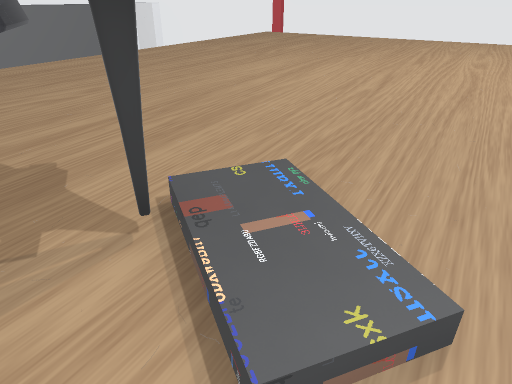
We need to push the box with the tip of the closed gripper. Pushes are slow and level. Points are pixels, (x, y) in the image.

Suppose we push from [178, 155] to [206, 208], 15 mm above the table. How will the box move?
It slides, and turns counterclockwise by about 10° (seen from above).
